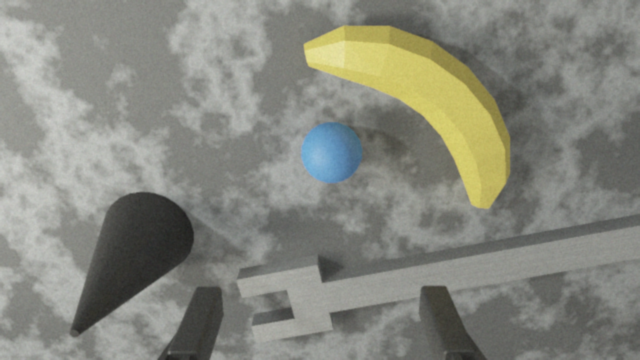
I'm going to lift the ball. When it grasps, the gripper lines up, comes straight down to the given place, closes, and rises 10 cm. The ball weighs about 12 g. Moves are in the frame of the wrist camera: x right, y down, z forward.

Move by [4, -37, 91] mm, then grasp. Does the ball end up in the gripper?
No.

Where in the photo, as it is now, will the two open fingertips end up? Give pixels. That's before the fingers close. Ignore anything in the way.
[263, 190] and [390, 190]
